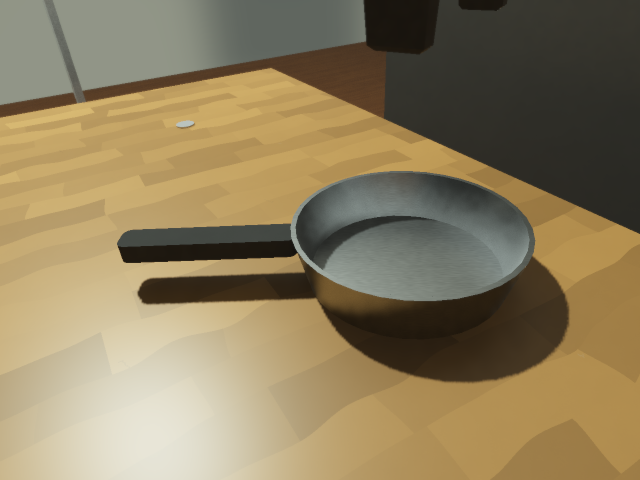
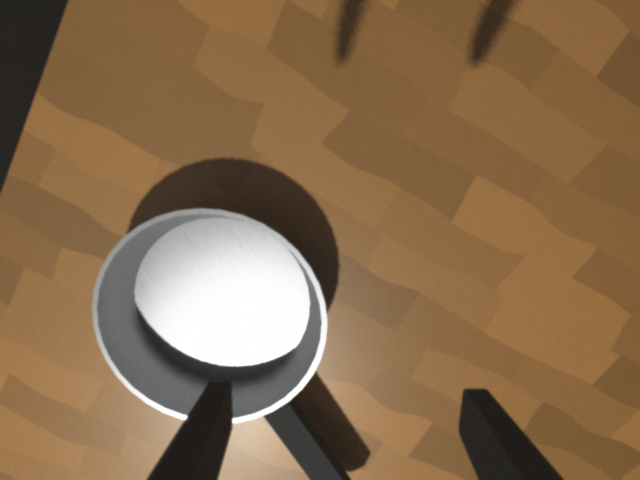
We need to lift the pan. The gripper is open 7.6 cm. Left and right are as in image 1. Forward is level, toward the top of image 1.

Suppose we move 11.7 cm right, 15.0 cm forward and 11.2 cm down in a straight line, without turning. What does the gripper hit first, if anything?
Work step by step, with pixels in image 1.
Path of the gripper's tip: (447, 26) to (541, 145)
Height above the table: 18.0 cm to 6.8 cm
Nothing is in the way.
Answer: Nothing
